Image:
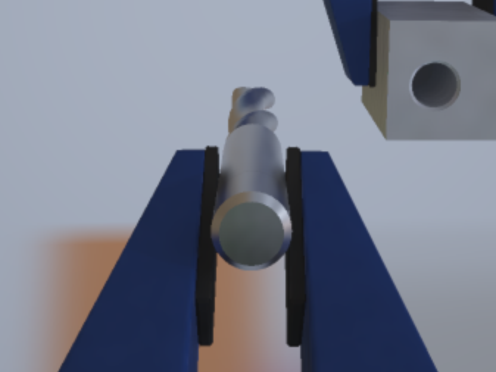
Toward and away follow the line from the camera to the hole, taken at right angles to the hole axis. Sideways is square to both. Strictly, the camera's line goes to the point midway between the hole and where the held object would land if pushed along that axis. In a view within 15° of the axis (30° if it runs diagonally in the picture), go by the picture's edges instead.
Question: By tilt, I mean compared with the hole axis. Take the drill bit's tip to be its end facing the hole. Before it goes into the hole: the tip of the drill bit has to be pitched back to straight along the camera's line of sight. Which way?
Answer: Toward the lens
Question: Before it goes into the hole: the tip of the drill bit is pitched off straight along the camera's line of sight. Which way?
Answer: Away from the lens
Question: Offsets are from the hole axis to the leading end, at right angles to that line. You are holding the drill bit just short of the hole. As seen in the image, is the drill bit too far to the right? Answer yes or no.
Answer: No
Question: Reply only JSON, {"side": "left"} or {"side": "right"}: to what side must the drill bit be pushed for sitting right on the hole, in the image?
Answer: {"side": "right"}
